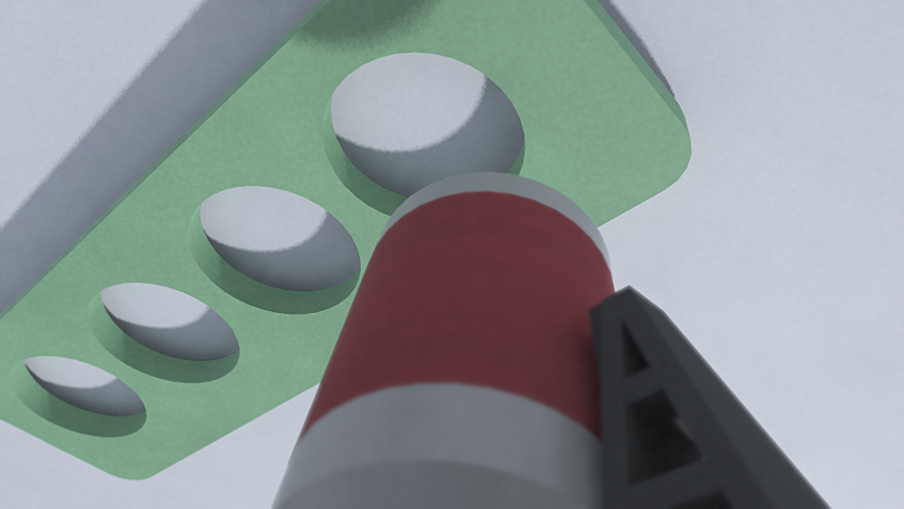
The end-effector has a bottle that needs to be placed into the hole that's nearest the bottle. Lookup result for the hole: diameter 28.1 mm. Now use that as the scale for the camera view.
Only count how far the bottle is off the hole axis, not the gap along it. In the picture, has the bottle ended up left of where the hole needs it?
No
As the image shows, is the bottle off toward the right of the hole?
Yes
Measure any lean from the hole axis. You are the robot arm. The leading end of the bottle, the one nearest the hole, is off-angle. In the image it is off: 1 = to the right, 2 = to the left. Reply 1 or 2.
1
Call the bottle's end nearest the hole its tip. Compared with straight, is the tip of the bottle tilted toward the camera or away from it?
The tip is tilted 10° away from the camera.
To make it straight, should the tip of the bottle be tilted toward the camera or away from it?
The tip should be tilted 10° toward the camera.
